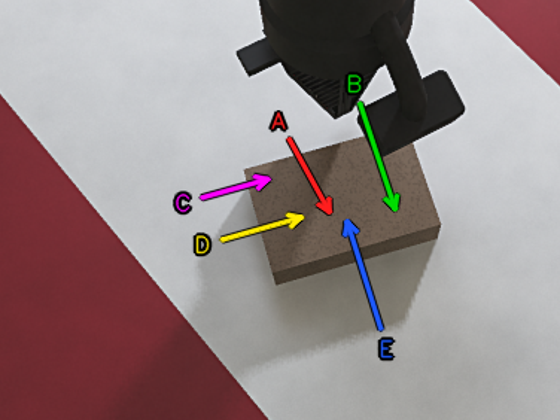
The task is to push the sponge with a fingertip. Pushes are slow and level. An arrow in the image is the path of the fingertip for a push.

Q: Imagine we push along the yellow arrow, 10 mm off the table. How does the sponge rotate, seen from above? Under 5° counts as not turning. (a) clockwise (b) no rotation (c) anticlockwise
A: b
